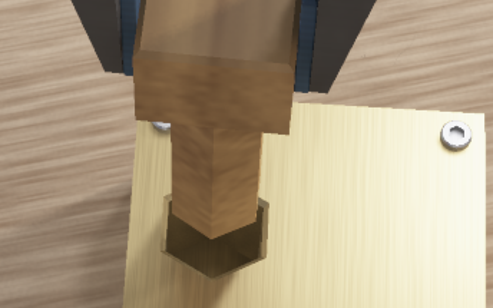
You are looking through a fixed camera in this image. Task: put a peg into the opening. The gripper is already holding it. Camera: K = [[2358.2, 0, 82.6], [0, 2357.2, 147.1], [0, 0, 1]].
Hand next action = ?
Swing the peg's tail end 3° farther from the camera, pivoting on its tip. Roll it 3° counterclockwise, as seen from its tail end. Shift the peg 2 mm closer to the camera. Then guide it straight in.
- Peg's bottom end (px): (216, 195)
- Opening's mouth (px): (214, 226)
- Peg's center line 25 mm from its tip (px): (217, 135)
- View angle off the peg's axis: 24°
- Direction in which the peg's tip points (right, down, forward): [0.04, 0.43, 0.90]
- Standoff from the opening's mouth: 9 mm
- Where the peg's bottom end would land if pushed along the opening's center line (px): (214, 217)
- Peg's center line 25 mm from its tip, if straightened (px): (221, 128)
